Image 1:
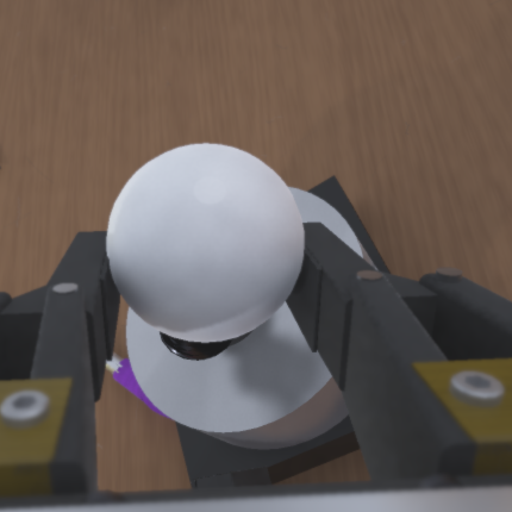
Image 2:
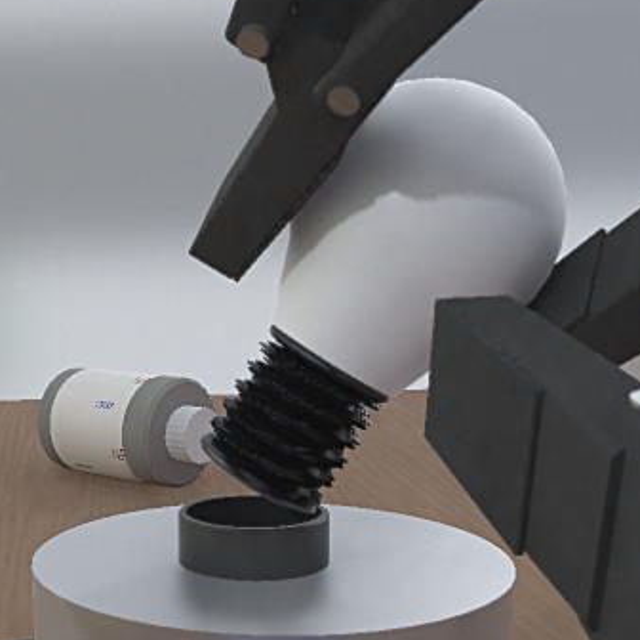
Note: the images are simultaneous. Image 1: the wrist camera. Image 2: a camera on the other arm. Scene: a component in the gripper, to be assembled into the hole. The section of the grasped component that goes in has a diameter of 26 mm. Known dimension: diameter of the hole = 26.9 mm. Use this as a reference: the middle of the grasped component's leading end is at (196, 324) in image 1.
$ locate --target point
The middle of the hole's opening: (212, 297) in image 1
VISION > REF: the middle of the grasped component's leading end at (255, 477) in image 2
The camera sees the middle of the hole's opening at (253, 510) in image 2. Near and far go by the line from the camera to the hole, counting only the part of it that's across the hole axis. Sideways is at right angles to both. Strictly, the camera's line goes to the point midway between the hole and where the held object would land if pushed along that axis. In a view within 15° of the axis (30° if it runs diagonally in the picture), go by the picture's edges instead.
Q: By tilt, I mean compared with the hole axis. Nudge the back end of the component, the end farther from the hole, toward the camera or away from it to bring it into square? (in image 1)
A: Away from it
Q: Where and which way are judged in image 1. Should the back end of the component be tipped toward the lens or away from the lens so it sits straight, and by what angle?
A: Away from the lens, 26.5°
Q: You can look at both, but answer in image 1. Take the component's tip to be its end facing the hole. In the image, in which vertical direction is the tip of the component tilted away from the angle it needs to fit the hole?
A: Down
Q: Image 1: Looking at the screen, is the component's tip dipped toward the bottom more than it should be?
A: Yes
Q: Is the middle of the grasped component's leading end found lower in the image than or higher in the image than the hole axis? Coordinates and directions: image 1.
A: Lower
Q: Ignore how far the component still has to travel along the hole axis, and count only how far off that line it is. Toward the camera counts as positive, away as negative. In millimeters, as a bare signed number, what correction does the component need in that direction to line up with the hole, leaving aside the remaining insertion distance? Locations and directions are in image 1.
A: -9
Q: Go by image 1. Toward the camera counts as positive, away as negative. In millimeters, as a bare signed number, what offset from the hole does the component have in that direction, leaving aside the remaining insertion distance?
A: 9
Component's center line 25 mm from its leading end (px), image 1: (199, 293)
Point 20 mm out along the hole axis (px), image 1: (182, 273)
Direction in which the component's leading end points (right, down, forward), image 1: [0.01, 0.40, 0.92]
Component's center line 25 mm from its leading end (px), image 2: (329, 363)
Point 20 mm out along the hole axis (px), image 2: (253, 411)
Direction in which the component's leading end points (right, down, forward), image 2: [-0.50, 0.83, 0.23]
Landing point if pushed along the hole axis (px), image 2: (255, 527)
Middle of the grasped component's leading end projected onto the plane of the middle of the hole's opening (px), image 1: (211, 334)
